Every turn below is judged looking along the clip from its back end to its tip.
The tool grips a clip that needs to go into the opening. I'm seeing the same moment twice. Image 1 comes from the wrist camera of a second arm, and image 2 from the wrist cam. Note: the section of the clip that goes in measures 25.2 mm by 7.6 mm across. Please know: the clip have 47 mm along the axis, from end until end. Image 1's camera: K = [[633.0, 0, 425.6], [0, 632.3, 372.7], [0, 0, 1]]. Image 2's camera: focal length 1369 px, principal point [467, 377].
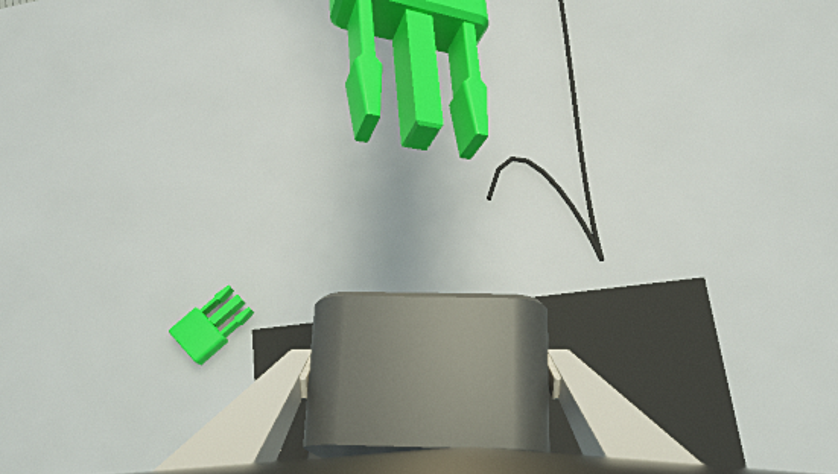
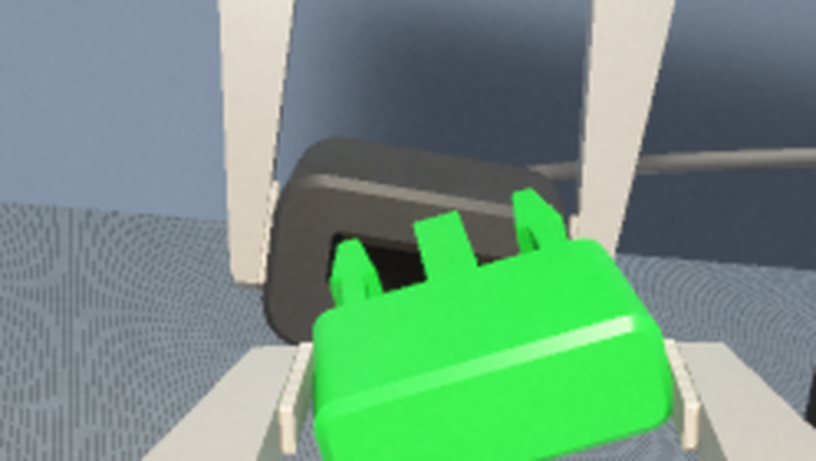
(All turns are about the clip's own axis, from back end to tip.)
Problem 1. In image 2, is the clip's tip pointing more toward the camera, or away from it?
Away

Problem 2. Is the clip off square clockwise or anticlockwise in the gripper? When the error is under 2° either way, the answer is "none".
Anticlockwise

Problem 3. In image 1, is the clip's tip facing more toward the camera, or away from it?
Toward
